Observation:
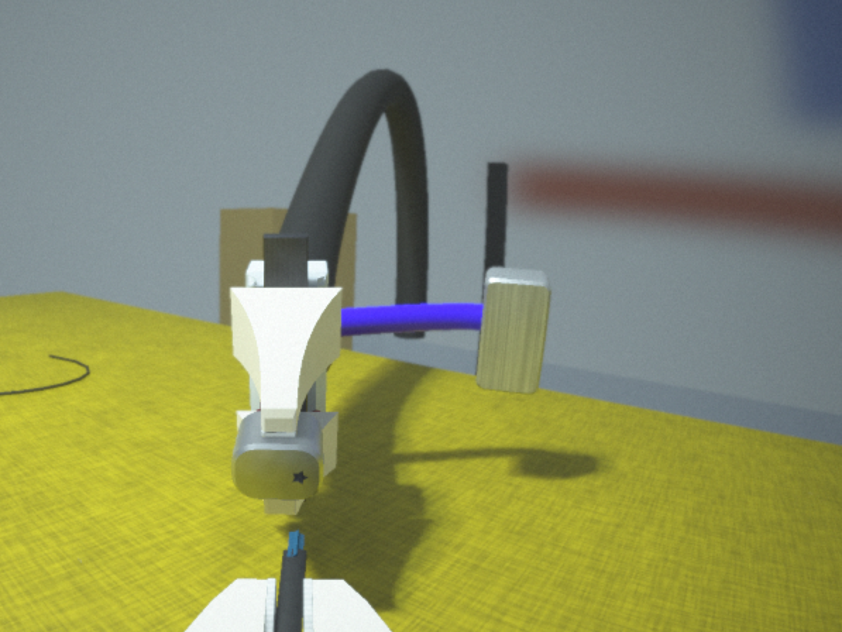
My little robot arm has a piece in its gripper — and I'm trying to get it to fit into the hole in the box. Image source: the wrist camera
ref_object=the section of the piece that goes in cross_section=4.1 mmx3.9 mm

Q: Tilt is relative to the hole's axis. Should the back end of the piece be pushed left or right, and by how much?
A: Right, 2°
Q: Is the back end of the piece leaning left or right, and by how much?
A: Left, 2°
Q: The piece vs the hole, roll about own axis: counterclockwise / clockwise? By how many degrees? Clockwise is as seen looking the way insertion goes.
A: Can't tell exactly from this view: somewhere between 6 degrees clockwise and 23 degrees counterclockwise. I'd look again from closer, or from another side.
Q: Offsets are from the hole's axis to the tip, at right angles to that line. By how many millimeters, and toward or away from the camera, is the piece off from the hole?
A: 6 mm away from the camera.
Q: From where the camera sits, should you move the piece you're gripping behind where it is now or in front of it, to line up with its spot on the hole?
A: In front
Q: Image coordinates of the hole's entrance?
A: (299, 477)
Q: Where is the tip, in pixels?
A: (296, 534)
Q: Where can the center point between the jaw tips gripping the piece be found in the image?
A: (290, 591)
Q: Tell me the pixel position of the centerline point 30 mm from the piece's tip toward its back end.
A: (289, 619)
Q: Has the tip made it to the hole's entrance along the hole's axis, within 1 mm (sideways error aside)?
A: No
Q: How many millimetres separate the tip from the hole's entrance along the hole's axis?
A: 18 mm
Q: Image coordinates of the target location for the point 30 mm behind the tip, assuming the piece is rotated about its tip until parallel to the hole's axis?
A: (292, 619)
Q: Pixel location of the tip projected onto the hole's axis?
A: (298, 517)
